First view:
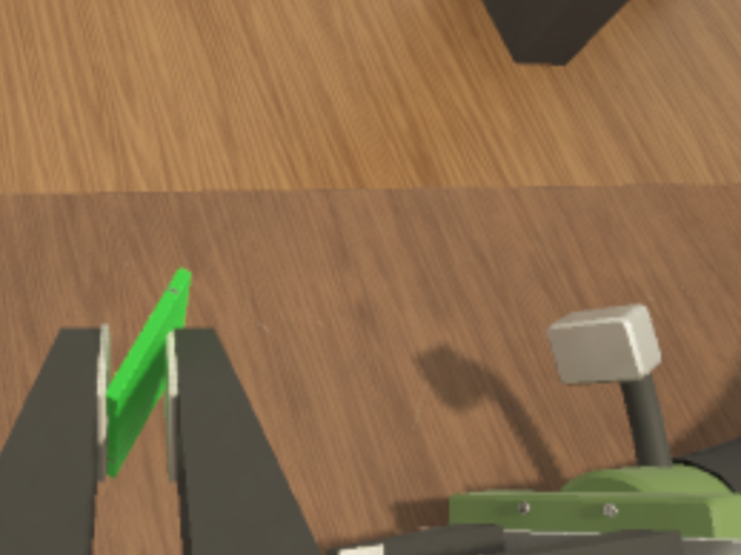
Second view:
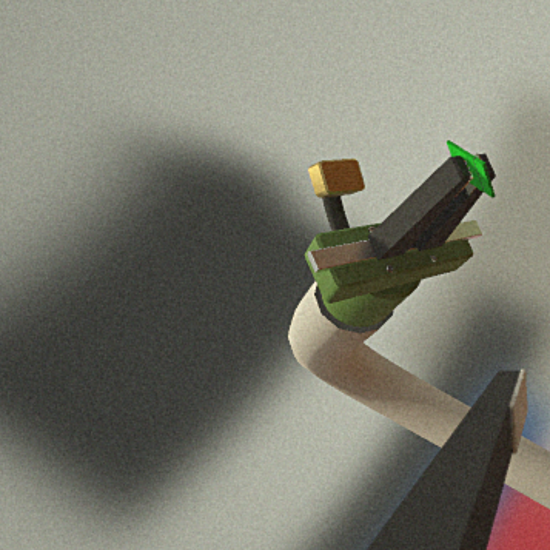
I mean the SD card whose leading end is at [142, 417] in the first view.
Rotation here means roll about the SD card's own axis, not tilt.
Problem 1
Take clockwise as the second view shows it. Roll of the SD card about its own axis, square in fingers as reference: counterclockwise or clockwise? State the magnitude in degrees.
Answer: 28° counterclockwise

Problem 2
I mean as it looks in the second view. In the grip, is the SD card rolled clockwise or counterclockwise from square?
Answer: counterclockwise

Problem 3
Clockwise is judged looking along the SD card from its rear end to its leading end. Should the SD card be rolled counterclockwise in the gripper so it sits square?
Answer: yes
